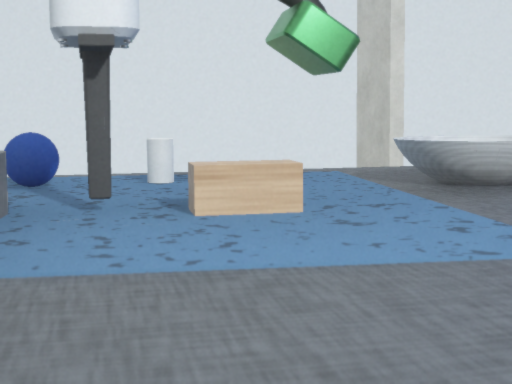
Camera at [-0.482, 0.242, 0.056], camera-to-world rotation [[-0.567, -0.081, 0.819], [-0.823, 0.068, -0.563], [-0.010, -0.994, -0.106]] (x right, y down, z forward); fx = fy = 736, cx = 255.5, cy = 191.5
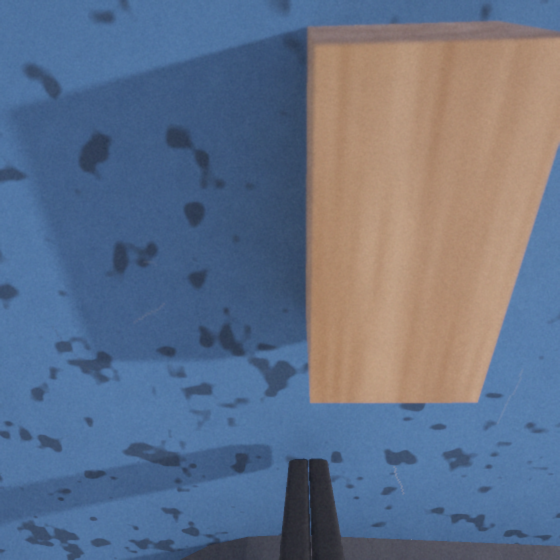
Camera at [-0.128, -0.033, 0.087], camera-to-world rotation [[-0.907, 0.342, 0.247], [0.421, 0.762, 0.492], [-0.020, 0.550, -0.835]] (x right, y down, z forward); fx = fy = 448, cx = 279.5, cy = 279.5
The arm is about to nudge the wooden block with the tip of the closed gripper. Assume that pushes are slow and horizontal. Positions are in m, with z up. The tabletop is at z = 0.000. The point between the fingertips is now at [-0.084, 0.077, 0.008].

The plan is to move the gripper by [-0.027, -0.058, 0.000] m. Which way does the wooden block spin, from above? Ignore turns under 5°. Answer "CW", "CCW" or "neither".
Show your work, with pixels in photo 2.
The push goes from [308, 469] to [321, 287].
In photo 2, it goes mostly up.
The center of mass is at [397, 225]. Projected to the push's height, it's at [391, 211].
The push's line passes left of the center of mass.
Pushing up, left of the center of mass, turns it clockwise.
Answer: CW

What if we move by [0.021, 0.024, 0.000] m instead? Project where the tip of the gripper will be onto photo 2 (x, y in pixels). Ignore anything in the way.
[279, 525]
